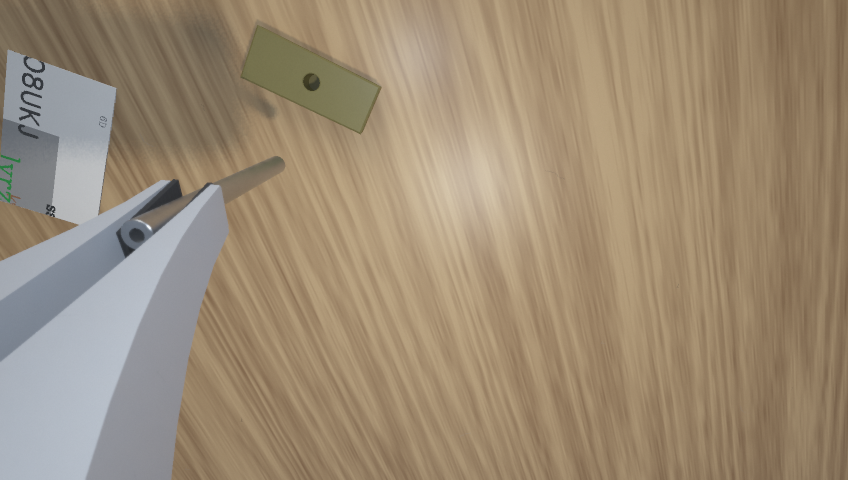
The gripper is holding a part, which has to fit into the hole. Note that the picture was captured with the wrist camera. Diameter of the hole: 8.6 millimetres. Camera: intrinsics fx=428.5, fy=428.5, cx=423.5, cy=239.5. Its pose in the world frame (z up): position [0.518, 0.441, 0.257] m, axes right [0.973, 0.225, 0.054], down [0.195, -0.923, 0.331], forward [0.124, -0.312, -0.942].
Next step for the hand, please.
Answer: Tilt the part's rear end 3.5 degrees right, pivoting on its tip. Shift the part 7 mm right and 33 mm up in the image. Then push it straight in.
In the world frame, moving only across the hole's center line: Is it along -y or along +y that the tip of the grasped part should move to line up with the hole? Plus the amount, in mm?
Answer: +y, 34 mm
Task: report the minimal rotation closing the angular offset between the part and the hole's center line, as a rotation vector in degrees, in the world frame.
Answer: [-1, 3, 0]
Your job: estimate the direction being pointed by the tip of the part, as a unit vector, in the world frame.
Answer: [0.06, 0.02, -1.00]
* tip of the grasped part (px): [276, 164]
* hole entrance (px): [311, 82]
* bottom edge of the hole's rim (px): [312, 91]
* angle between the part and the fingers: 15.3 degrees
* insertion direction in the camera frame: [-0.05, -0.33, 0.94]
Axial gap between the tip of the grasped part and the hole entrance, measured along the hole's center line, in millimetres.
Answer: Unclear when looking along the axis: roughly 35 to 60 mm. A side view would settle it.
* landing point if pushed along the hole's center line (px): [304, 147]
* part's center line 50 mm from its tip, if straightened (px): [233, 191]
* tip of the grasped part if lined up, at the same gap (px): [284, 80]
